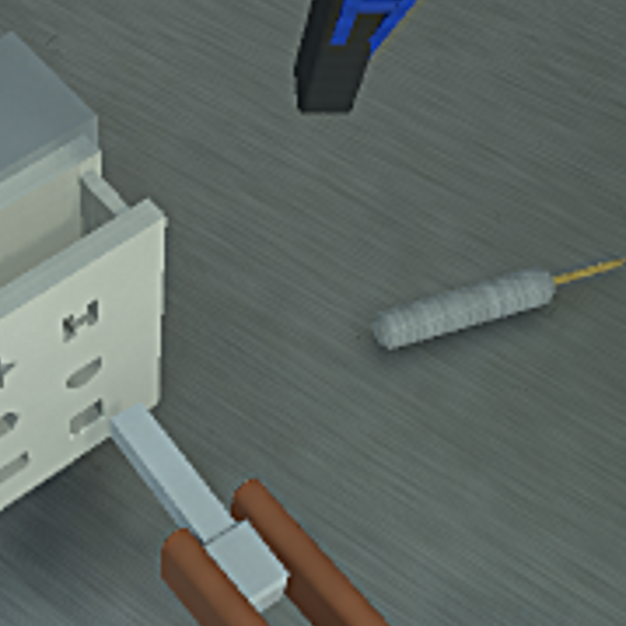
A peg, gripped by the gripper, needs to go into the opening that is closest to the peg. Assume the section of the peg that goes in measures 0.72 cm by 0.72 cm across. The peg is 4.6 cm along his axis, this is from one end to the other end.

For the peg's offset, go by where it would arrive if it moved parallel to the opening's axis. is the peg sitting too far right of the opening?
yes
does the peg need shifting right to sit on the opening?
no
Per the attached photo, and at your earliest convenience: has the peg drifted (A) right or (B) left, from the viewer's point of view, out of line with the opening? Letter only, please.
A
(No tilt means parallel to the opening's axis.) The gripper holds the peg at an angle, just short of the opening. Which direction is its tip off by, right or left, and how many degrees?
Right, 2.8 degrees
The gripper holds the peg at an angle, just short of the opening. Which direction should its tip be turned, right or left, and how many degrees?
Left, 2.8 degrees
